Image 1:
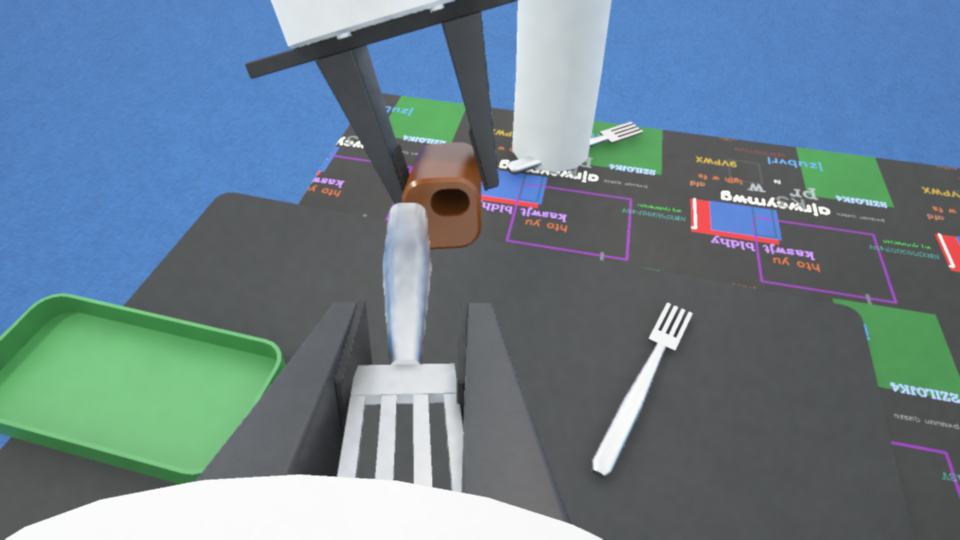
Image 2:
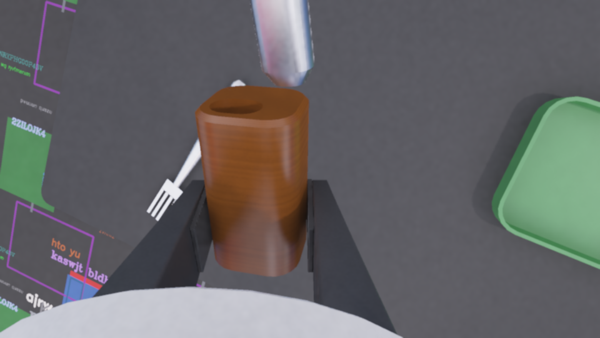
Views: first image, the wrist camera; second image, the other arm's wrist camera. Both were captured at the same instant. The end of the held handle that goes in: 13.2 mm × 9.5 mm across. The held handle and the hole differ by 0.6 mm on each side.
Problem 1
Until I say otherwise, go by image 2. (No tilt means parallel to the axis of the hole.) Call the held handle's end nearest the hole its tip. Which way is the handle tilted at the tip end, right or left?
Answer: Right
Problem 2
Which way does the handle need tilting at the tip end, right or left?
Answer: Left
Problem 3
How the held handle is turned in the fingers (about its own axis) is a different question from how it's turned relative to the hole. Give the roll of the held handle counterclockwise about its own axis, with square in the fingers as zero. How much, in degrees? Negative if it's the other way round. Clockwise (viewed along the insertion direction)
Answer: -1.9
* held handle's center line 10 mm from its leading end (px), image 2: (284, 41)
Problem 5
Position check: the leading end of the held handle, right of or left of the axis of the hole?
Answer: right
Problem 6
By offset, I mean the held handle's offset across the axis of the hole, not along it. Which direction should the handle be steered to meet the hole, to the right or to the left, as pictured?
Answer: It should be steered to the left.
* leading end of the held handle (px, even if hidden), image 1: (407, 212)
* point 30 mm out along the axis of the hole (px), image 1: (445, 234)
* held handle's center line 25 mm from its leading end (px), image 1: (407, 234)
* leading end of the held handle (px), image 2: (290, 82)
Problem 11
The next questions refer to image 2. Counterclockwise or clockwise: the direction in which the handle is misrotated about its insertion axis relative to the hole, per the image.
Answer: clockwise
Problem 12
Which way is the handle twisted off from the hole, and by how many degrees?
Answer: Clockwise, 5.6°
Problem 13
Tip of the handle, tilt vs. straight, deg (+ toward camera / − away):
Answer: -2.1°
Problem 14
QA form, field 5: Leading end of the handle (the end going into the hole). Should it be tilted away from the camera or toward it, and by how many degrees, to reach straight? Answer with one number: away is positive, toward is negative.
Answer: -2.1°
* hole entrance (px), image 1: (450, 202)
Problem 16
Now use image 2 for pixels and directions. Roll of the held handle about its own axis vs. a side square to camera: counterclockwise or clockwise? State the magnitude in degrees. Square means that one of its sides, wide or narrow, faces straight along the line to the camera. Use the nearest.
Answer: 21.5° clockwise
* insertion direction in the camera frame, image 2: [-0.01, 0.87, 0.50]
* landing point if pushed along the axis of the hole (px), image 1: (410, 205)
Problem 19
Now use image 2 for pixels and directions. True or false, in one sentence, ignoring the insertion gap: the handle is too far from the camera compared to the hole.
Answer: False, it is not too far from the camera.
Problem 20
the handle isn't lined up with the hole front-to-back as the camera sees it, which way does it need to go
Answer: back, away from the camera
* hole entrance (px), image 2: (236, 106)
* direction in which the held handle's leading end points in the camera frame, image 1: [-0.11, -0.36, 0.93]
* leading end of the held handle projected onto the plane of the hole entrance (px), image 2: (290, 109)
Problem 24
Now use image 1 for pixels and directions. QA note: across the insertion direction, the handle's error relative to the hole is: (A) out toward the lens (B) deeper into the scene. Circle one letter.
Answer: B
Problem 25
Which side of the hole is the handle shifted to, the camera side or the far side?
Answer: The far side, 5 mm.
